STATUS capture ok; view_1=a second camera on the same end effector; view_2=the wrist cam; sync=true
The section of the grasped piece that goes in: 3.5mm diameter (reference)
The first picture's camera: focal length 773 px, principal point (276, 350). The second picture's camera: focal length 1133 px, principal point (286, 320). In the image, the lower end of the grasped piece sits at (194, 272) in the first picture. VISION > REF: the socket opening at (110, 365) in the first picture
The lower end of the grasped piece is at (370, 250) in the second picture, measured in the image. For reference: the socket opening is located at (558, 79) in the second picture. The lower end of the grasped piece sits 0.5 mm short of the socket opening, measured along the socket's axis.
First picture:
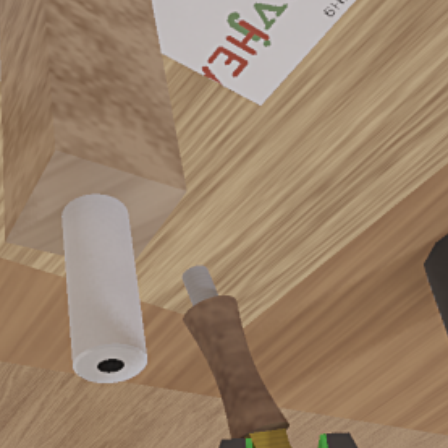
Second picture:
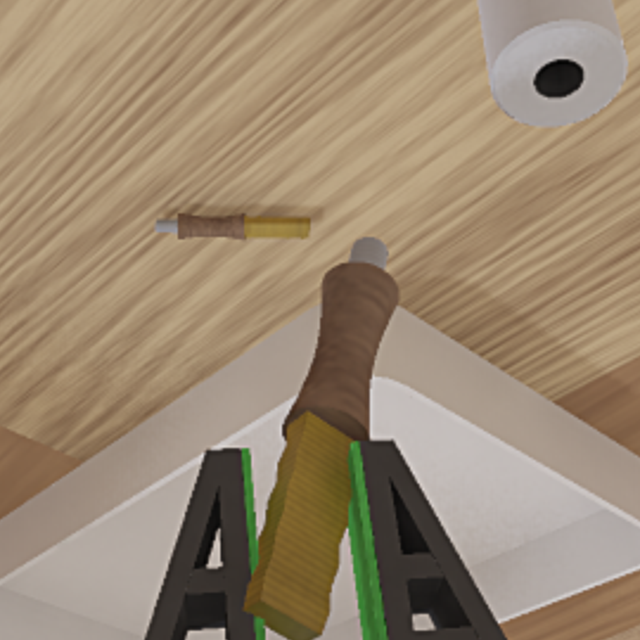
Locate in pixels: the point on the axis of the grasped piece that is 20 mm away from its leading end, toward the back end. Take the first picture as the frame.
(250, 410)

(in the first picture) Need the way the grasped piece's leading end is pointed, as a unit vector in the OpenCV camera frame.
[-0.37, -0.85, 0.36]

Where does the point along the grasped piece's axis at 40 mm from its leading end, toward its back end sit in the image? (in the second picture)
(283, 614)

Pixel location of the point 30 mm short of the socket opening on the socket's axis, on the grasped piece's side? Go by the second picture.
(621, 379)

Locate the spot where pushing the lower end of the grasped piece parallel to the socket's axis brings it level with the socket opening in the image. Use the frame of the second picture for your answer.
(370, 246)

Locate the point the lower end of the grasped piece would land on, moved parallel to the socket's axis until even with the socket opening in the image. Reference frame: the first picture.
(194, 269)

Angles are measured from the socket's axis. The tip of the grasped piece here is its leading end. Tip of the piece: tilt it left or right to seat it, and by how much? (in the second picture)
Left by 9.2°

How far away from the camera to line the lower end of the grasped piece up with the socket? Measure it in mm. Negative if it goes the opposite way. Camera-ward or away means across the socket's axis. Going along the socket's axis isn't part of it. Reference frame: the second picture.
-17.1

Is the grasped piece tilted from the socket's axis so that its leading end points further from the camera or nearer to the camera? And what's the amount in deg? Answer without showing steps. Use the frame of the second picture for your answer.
further, 9.1°

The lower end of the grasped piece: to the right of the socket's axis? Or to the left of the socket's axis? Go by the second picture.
left

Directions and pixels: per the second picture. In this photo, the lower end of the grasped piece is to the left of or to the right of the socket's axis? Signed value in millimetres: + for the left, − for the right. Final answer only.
17.8

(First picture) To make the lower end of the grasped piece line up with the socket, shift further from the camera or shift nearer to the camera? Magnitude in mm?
further, 21.0 mm

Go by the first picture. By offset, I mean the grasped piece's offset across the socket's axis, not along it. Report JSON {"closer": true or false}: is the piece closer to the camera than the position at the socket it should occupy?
{"closer": true}
